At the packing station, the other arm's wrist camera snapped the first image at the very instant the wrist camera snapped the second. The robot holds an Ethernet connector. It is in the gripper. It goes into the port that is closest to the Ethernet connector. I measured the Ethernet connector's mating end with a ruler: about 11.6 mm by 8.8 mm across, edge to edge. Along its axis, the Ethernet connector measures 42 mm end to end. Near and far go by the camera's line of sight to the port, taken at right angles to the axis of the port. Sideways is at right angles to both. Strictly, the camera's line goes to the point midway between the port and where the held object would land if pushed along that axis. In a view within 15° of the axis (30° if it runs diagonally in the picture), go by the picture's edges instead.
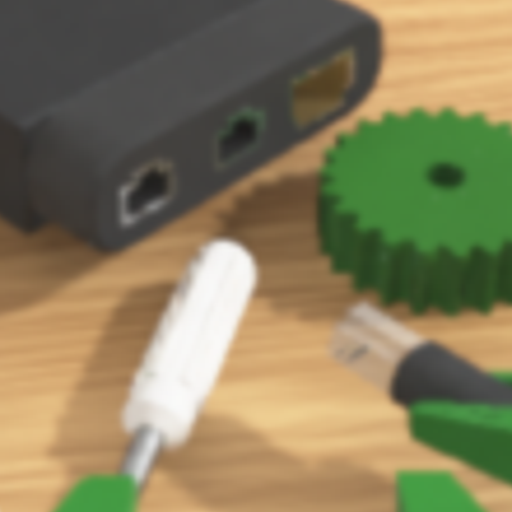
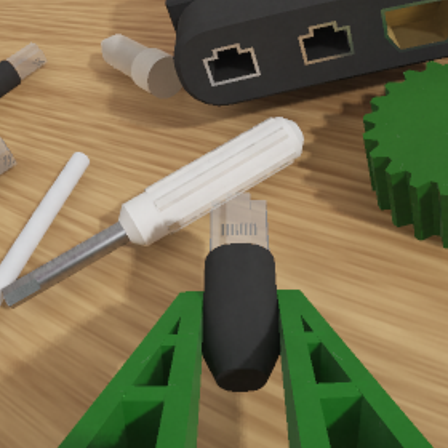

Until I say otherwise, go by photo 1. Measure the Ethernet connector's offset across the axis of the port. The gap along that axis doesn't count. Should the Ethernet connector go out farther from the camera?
No
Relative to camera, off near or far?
Far
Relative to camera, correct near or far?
Near
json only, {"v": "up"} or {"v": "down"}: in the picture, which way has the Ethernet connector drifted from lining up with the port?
{"v": "down"}
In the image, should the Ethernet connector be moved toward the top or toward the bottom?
Top
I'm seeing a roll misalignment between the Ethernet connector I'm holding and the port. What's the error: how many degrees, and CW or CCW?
14° CW
